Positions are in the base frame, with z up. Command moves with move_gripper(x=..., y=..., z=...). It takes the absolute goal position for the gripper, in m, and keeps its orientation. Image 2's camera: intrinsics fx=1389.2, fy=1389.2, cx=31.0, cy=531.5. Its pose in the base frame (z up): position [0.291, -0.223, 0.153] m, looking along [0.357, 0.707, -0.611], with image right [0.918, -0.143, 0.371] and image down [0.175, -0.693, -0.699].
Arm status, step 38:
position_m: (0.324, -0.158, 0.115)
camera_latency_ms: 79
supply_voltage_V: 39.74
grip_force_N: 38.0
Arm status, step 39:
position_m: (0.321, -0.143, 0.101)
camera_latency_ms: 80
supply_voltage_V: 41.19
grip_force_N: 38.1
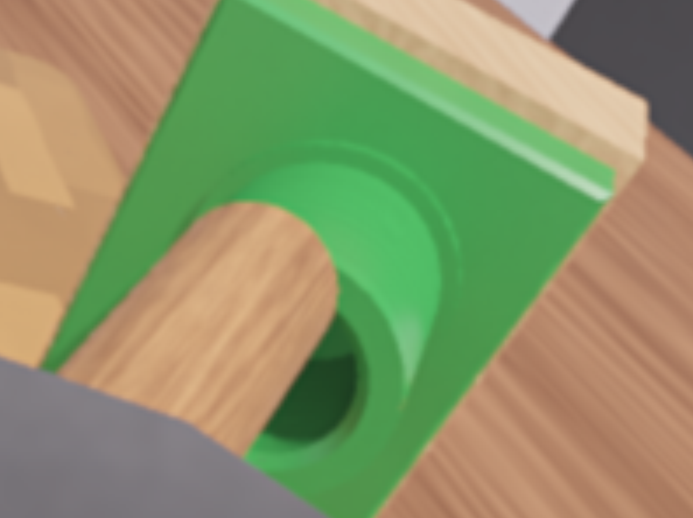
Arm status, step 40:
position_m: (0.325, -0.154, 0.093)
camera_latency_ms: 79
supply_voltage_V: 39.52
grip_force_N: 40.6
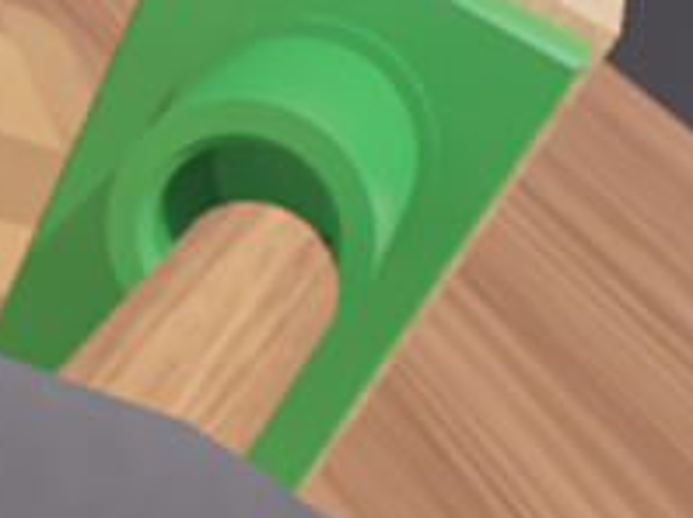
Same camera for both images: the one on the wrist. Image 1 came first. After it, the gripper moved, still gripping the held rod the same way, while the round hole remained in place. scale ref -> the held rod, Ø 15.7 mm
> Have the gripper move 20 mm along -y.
move_gripper(x=0.325, y=-0.174, z=0.093)

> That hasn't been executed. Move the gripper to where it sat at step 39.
move_gripper(x=0.321, y=-0.143, z=0.101)

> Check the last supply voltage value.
39.52 V

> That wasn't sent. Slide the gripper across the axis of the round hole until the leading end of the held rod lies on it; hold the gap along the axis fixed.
move_gripper(x=0.322, y=-0.152, z=0.092)
